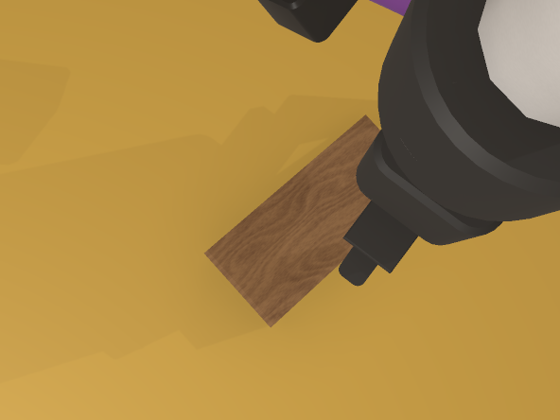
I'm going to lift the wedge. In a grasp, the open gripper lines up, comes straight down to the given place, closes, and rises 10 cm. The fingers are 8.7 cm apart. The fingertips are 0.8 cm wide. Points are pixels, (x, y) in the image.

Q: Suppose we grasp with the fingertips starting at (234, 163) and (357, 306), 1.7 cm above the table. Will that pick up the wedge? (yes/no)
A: yes
